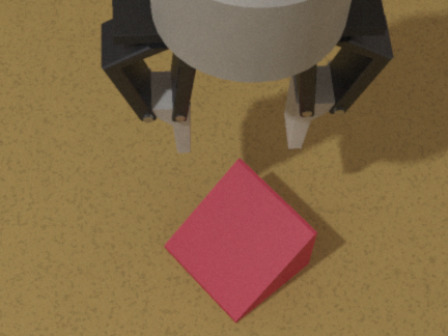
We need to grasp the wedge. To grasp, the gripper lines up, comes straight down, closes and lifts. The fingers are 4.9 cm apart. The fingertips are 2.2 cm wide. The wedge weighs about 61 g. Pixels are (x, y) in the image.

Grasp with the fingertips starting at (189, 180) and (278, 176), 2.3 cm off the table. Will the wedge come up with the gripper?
No
